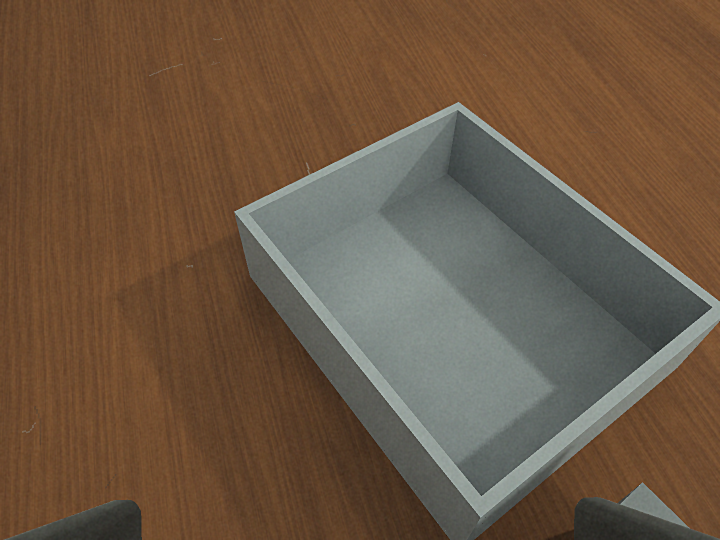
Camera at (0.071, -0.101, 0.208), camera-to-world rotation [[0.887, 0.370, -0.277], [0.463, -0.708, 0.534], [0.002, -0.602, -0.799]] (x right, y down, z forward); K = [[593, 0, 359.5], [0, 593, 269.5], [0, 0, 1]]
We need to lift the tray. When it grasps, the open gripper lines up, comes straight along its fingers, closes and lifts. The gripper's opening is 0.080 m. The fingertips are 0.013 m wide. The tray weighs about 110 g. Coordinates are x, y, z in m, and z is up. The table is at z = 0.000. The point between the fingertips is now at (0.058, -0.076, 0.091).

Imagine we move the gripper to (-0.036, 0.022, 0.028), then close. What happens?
It's held firmly, and lifts cleanly.
